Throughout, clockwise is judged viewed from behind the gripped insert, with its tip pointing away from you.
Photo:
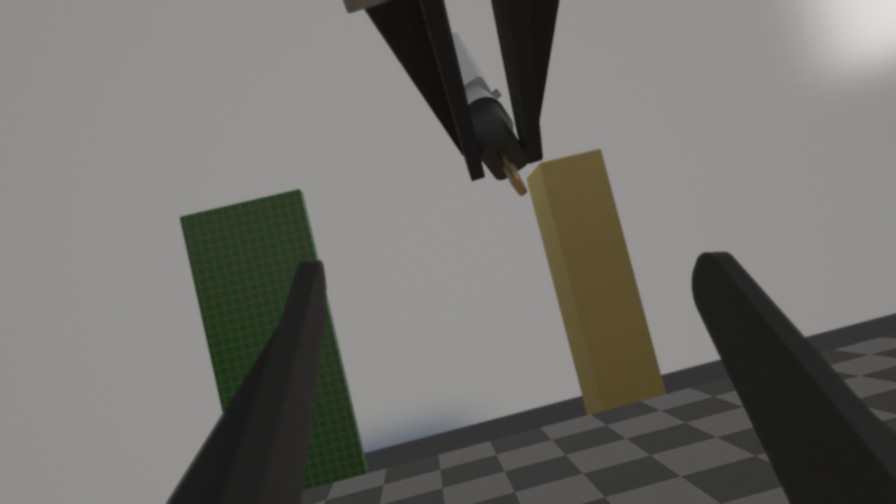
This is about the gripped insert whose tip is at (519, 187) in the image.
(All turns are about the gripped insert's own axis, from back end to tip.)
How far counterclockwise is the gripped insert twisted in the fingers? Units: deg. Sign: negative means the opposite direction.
-19
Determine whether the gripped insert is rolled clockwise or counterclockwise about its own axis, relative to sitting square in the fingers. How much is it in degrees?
Clockwise, 19°
